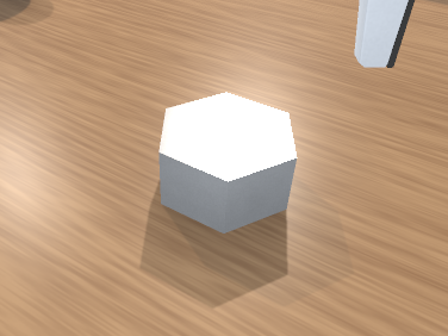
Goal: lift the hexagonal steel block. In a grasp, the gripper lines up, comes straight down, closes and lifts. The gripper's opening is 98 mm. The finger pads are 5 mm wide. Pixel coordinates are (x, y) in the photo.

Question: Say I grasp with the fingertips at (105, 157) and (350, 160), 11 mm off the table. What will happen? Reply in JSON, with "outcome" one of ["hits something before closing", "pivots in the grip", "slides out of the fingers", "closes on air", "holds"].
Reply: {"outcome": "holds"}
